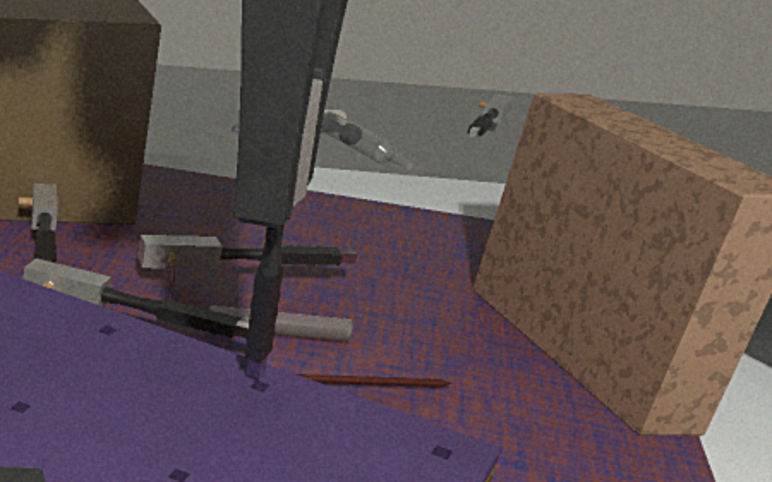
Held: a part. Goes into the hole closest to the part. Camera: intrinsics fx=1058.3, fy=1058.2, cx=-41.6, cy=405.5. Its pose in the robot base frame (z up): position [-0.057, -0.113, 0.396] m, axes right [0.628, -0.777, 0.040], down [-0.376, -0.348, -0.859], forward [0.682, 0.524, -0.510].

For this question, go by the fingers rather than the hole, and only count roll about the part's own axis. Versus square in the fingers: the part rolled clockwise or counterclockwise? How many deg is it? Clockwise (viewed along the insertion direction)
Can't tell exactly from this view: probably between 35° clockwise and 13° counterclockwise. I'd look again from closer, or from another side.

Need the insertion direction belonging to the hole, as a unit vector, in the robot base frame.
[0.18, 0.00, -0.98]

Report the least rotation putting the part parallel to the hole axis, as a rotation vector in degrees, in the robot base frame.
[0, 0, 0]

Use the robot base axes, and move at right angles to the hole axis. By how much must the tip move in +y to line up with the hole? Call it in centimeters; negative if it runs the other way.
-0.3

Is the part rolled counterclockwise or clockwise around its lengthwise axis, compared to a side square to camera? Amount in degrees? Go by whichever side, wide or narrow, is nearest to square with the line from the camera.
Hard to tell from this view: somewhere between 61° clockwise and 13° clockwise. I'd look again from closer, or from another side.

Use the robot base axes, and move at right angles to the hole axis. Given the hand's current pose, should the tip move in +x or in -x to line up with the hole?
-x

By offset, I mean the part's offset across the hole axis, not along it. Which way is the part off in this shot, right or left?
It's off to the left.

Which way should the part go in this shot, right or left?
It should go right.

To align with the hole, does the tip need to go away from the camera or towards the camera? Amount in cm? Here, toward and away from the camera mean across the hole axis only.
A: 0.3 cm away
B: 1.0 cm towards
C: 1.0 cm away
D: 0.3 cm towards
D

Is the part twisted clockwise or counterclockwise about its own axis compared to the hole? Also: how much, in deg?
Hard to tell from this view: probably between 12° clockwise and 36° counterclockwise. A closer look or another angle would help.
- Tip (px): (255, 373)
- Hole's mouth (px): (259, 386)
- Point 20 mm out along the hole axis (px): (268, 324)
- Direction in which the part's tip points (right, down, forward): [0.07, 0.78, 0.62]
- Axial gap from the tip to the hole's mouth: 0.2 cm
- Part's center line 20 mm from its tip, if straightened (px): (264, 311)
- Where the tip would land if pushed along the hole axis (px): (255, 377)
